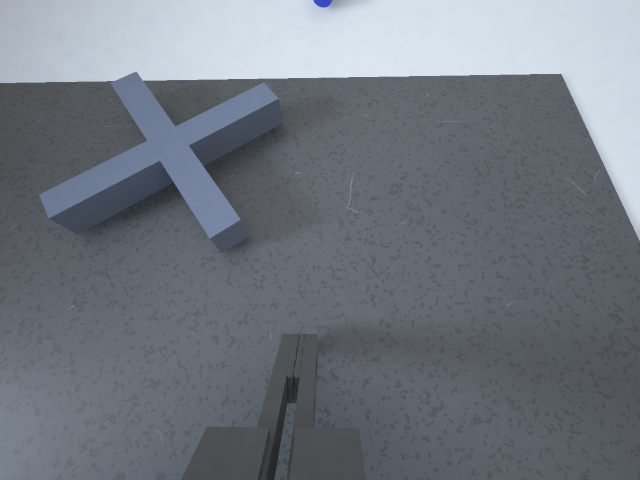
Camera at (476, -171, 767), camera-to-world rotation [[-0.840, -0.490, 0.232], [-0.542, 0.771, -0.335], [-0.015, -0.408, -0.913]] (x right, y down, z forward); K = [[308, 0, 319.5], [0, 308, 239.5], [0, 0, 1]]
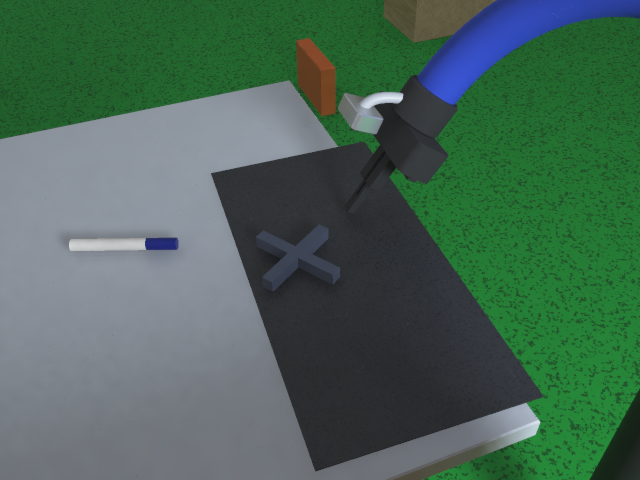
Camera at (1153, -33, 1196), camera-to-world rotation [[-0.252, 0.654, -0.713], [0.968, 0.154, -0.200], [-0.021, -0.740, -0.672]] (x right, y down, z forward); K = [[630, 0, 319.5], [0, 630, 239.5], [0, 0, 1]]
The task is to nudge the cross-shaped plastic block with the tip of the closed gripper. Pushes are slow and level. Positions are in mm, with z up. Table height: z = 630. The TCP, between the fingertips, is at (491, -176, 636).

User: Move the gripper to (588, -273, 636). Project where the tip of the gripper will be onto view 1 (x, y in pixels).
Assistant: (255, 103)

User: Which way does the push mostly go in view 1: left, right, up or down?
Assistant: up

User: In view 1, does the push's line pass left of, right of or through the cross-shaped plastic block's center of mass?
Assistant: Right of it

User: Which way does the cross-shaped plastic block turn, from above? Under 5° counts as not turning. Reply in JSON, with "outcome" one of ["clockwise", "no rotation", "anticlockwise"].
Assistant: {"outcome": "anticlockwise"}

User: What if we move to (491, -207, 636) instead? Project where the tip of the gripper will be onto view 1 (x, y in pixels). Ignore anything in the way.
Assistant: (338, 281)

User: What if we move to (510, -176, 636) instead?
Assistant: (261, 318)
